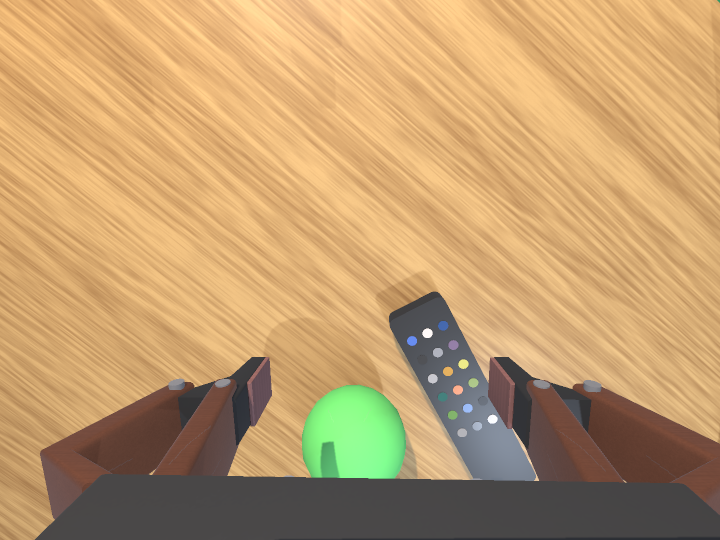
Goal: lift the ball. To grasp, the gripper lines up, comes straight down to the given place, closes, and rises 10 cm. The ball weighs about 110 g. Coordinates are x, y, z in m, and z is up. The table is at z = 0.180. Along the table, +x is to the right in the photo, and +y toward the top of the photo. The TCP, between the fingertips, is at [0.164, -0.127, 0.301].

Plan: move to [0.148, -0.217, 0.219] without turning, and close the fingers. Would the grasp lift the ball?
Yes.
